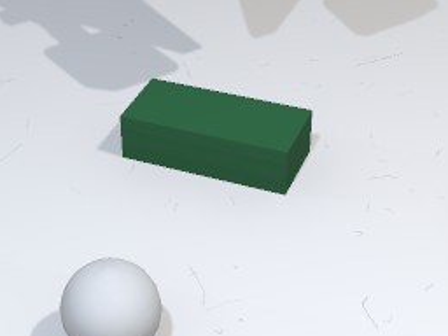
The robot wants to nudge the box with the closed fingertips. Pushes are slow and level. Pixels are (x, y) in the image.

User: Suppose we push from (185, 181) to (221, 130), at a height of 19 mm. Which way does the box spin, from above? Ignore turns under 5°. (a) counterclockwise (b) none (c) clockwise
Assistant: a
